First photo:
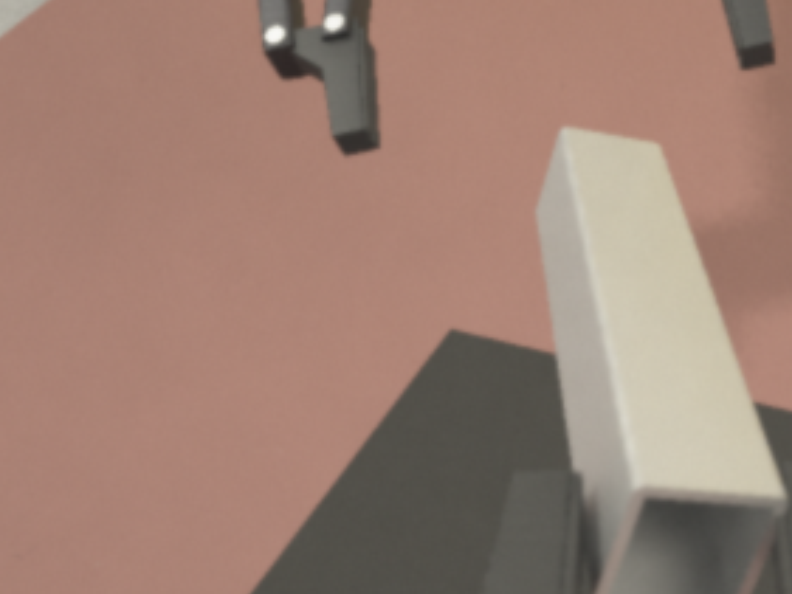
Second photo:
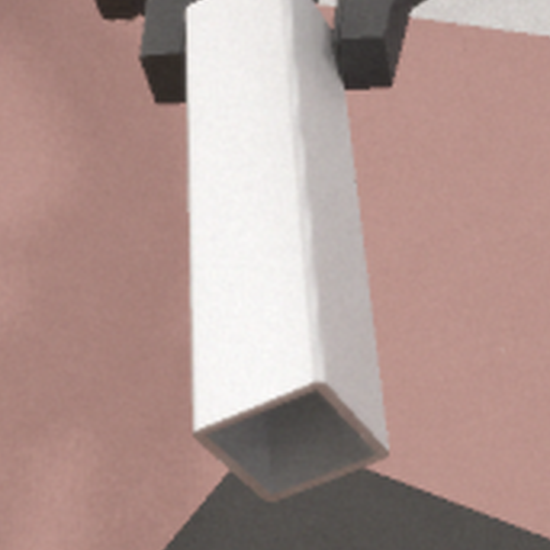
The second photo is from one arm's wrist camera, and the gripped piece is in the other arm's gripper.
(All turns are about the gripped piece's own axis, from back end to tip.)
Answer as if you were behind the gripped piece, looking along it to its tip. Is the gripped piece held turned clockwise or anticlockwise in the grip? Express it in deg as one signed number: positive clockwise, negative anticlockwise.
18
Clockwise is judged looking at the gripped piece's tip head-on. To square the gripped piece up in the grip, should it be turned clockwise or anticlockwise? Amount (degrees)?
18° clockwise
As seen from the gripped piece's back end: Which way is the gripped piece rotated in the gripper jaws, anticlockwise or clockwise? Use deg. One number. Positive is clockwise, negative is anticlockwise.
18
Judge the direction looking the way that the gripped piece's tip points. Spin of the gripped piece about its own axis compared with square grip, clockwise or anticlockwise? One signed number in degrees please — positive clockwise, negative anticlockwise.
18
